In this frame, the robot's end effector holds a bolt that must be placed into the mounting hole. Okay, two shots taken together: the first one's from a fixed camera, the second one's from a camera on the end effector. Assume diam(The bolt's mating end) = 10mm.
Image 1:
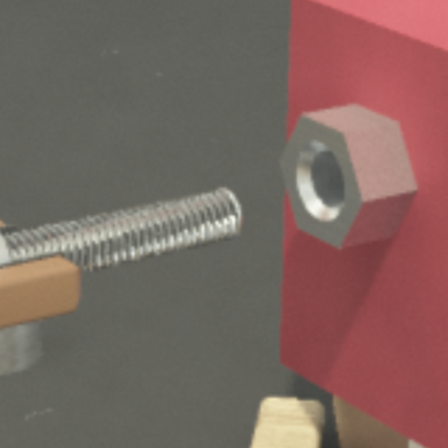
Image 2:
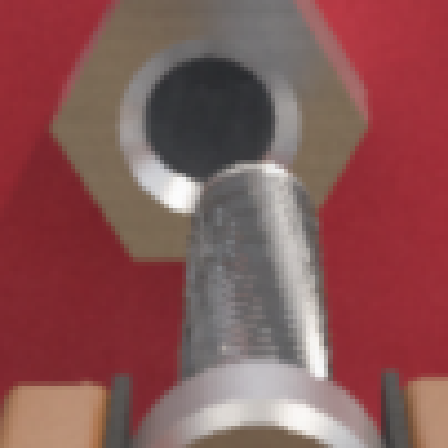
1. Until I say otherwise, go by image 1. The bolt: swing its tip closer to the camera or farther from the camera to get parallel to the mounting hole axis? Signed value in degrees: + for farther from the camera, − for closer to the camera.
-1
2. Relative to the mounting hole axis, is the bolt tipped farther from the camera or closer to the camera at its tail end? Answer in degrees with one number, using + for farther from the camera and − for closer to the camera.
-1
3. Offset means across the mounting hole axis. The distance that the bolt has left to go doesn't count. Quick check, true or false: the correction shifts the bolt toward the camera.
False
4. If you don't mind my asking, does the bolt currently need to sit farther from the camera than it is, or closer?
farther
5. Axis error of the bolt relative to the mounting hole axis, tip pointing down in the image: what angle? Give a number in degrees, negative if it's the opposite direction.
0
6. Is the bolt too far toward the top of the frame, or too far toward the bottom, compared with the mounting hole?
Too far toward the bottom
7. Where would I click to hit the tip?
(227, 213)
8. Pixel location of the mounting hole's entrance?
(320, 181)
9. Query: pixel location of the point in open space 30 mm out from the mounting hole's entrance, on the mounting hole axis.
(192, 207)
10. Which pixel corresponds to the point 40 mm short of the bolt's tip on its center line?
(47, 253)
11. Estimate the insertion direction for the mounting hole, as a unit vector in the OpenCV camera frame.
[0.85, -0.13, 0.52]
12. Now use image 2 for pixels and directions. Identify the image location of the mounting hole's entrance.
(209, 127)
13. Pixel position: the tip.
(254, 222)
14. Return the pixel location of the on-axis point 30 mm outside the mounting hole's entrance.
(197, 232)
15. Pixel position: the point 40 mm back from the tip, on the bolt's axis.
(256, 412)
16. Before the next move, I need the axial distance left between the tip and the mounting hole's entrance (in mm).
25 mm
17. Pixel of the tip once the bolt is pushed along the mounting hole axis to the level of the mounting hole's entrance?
(257, 136)
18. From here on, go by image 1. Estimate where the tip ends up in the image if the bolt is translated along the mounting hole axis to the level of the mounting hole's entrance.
(332, 191)
